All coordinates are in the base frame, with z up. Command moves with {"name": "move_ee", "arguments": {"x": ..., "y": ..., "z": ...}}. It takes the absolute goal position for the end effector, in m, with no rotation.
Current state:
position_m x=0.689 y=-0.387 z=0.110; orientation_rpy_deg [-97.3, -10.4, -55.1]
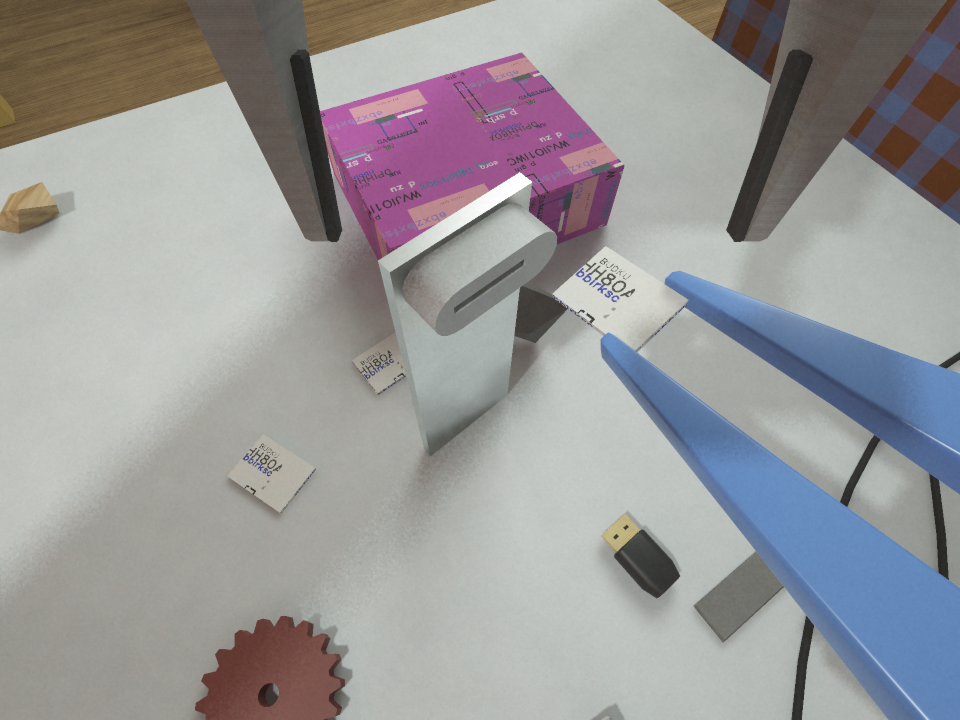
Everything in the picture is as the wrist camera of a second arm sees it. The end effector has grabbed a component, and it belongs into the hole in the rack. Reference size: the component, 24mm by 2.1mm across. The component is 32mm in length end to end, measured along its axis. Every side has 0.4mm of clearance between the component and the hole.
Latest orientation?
[-97.3, -10.4, -55.1]

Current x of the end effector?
0.689 m
